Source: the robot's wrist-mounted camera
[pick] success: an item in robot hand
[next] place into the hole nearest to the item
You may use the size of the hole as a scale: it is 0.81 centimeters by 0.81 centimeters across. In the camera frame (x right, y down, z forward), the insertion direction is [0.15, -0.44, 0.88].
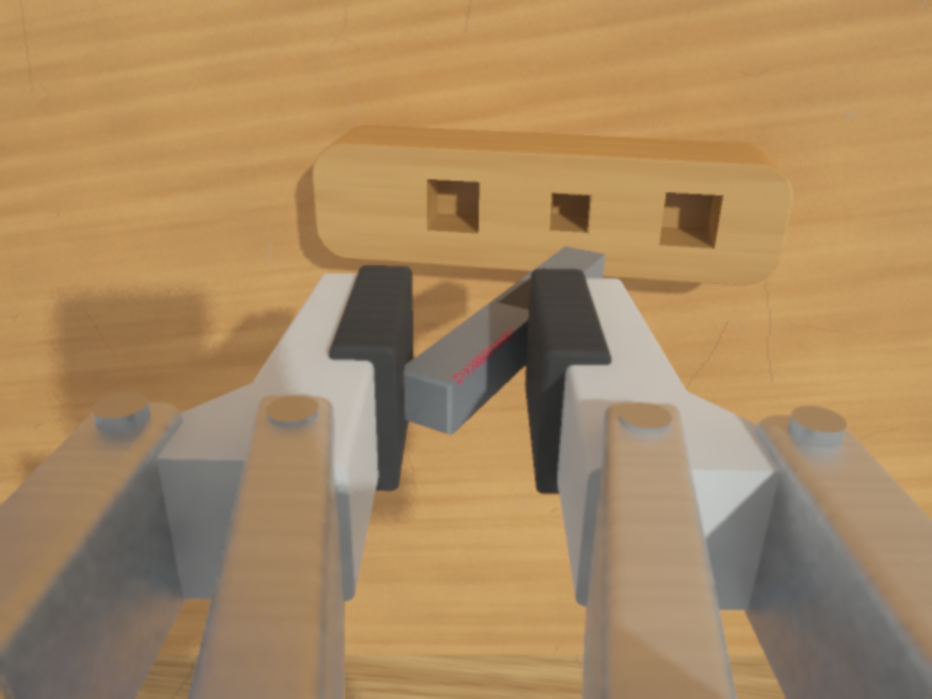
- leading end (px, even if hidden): [584, 269]
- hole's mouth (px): [569, 213]
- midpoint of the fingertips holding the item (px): [470, 329]
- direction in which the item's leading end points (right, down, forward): [0.49, -0.39, 0.78]
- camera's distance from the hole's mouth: 17.0 cm
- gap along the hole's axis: 33.1 mm
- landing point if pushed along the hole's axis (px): [587, 212]
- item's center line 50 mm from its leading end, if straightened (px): [575, 423]
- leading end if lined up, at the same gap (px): [562, 270]

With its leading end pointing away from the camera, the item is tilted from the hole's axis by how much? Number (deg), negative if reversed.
-1

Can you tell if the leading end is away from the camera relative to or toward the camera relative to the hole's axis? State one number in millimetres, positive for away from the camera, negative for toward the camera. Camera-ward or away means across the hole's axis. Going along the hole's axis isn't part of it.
-0.5

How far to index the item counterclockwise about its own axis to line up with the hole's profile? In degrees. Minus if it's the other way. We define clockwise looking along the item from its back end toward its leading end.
0

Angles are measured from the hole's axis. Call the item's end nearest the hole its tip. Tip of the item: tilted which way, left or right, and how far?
21° to the right

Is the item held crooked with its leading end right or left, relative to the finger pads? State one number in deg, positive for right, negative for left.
+29
